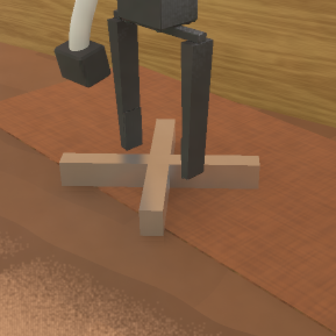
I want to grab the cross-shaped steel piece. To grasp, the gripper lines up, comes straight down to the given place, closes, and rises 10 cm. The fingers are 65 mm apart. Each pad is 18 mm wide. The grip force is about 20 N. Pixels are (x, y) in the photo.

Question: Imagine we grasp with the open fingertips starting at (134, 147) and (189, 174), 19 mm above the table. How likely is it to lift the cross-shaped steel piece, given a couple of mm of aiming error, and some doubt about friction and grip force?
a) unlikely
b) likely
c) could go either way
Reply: c
